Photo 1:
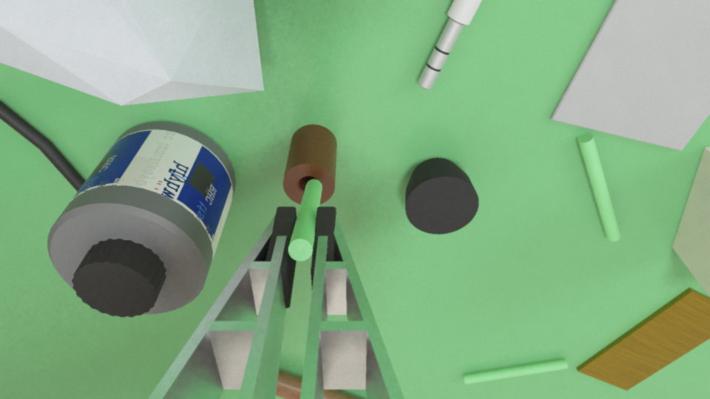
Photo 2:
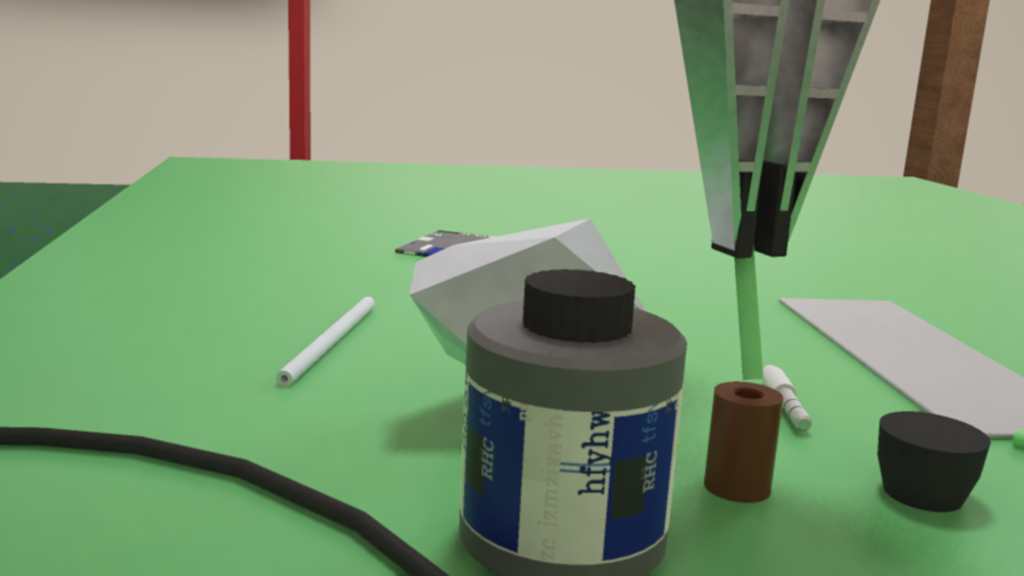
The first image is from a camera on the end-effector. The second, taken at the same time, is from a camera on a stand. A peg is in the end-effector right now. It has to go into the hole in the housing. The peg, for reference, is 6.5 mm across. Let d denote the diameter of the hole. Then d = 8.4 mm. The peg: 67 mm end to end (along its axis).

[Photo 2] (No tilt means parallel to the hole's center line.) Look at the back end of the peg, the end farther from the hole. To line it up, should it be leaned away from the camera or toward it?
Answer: Toward it

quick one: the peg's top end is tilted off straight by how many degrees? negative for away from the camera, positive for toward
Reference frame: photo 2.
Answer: -18°

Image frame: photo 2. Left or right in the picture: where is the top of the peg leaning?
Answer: Left

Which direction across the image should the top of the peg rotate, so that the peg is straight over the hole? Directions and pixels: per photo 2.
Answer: Right

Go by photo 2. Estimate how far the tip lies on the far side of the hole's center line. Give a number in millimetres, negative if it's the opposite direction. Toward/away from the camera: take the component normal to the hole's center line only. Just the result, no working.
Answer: 3
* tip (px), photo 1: (314, 187)
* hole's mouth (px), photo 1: (308, 185)
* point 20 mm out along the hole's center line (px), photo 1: (305, 216)
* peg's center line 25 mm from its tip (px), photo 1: (310, 205)
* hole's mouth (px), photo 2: (748, 393)
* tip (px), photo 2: (753, 379)
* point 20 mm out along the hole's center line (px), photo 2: (755, 332)
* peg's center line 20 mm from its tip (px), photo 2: (748, 316)
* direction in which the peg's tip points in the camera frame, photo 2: [0.05, 0.99, -0.09]
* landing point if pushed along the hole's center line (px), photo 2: (751, 390)
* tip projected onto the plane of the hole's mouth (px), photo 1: (314, 181)
